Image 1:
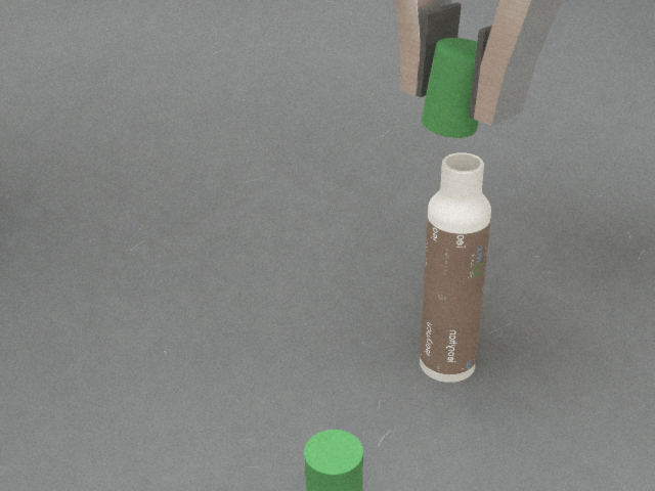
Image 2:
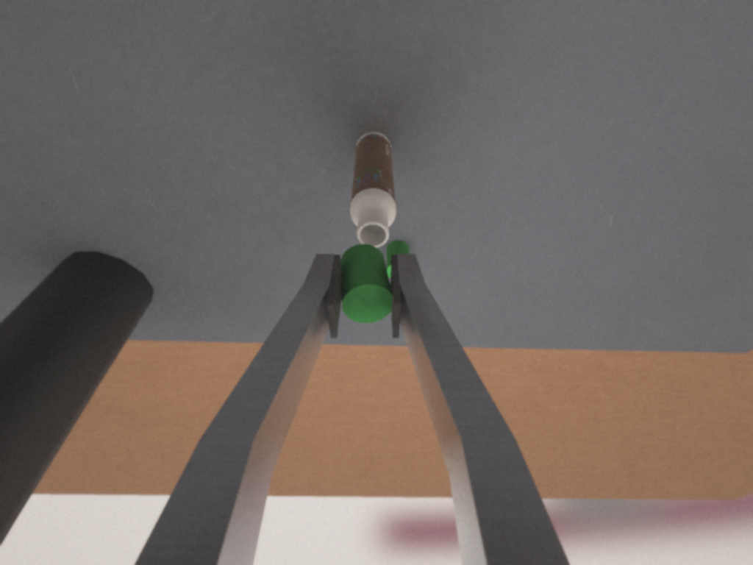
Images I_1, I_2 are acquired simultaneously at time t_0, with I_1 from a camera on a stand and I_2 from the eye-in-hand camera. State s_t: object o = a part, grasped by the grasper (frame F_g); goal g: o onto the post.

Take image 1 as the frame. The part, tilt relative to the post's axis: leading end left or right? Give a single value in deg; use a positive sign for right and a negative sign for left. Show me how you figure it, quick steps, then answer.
Leading end at (448, 124)
20 mm back along its center line: (461, 67)
If it were straight, that would be at (452, 66)
The difference has a component of 9.2 px right
At about 3.25 px/mm, that's 9.2 / 3.25 = 2.8 mm
Its tail end leans asin(2.8 / 20) = 8° that way, so its leading end points left
So: -8
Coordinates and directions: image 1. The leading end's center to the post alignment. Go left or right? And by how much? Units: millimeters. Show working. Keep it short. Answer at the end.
Leading end at (448, 124), post at (463, 162)
Gap along the axis ≈ 13.7 mm
Pushed straight on, it lands at (446, 161)
Its miss has a component of 16.8 px left
Scale that way ≈ 3.04 px/mm
Offset = 16.8 / 3.04 = 5.5 mm
So: Right, 5.5 mm
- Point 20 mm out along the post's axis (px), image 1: (467, 107)
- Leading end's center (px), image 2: (362, 262)
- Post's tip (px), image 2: (372, 235)
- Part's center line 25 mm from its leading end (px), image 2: (367, 303)
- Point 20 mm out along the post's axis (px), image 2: (372, 266)
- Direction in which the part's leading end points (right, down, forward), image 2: [-0.11, -0.62, 0.78]
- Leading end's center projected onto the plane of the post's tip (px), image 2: (363, 242)
